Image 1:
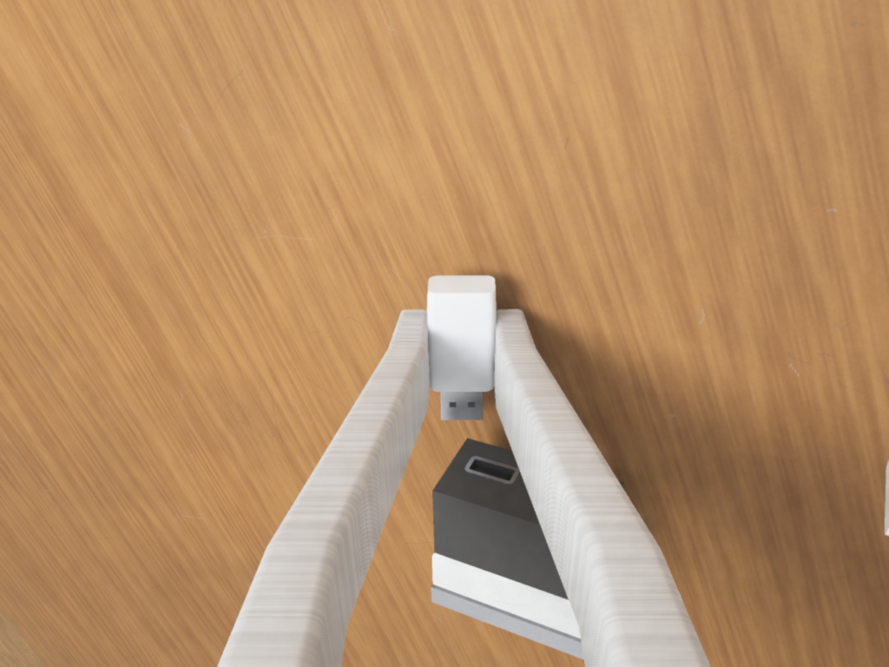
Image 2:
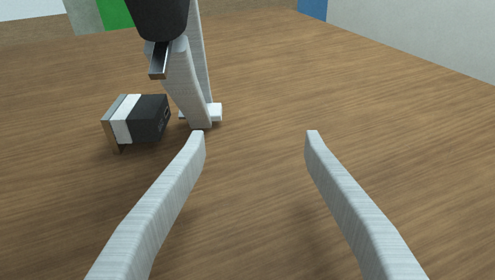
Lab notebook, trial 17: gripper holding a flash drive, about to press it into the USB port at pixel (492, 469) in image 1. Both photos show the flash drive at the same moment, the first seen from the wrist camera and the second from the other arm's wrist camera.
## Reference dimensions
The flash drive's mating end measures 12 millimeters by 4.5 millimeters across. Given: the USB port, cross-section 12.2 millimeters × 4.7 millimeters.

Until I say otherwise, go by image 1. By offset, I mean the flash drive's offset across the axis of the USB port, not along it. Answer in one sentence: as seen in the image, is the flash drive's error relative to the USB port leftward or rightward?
Its error is leftward.

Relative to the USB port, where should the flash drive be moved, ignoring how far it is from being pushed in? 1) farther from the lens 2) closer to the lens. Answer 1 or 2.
2

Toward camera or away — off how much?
13.9 mm away from the camera.

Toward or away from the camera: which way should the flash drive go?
Toward the camera

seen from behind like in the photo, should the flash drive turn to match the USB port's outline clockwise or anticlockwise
clockwise
